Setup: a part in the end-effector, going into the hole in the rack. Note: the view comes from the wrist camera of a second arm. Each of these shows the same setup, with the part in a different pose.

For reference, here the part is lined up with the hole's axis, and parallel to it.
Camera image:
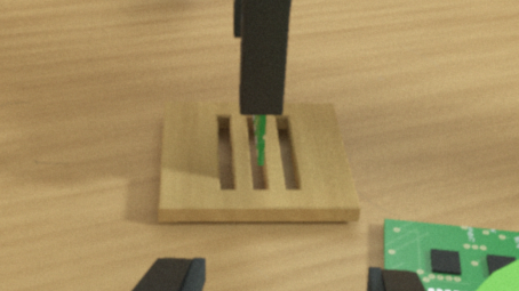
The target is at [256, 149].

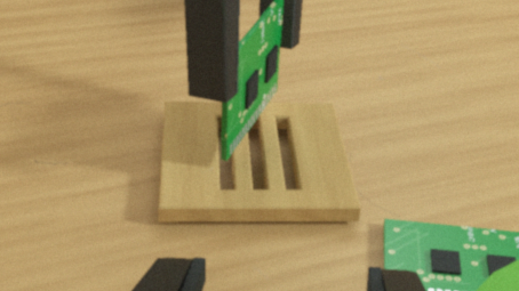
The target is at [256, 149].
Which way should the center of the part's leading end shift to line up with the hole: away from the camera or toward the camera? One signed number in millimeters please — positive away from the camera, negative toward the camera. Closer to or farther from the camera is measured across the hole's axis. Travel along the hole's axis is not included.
-6
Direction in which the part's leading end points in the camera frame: [-0.07, 0.71, 0.70]
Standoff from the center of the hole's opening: 5 mm

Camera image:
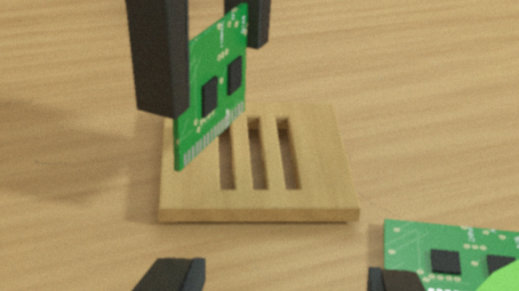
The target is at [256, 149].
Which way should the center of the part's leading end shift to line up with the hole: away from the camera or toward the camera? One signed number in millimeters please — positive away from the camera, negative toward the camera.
12
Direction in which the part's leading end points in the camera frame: [-0.06, 0.80, 0.59]
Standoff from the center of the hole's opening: 10 mm

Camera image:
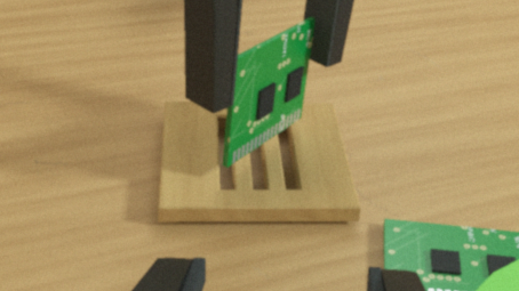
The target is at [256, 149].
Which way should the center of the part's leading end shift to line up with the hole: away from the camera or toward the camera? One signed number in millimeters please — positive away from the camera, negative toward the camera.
1
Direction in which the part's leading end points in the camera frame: [-0.12, 0.79, 0.60]
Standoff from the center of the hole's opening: 4 mm

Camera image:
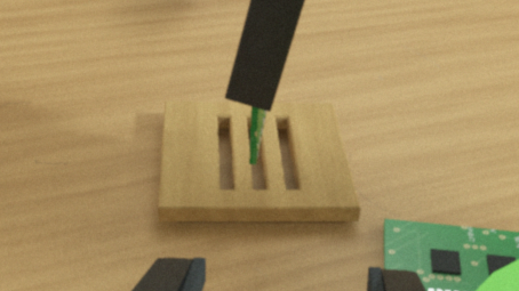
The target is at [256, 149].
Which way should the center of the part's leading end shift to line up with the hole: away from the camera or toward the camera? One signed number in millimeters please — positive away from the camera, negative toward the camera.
16
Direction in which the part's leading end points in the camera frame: [-0.06, 0.79, 0.61]
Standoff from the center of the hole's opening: 17 mm

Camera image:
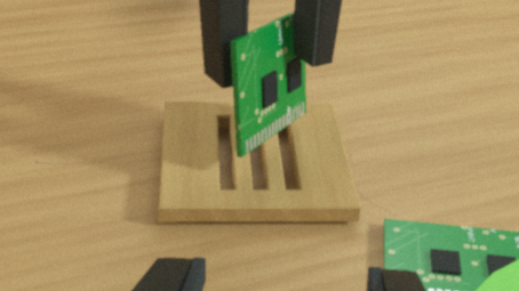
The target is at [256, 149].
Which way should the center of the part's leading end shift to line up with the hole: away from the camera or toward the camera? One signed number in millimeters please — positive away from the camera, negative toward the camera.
-2
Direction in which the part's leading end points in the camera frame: [0.02, 0.87, 0.49]
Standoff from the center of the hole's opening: 5 mm
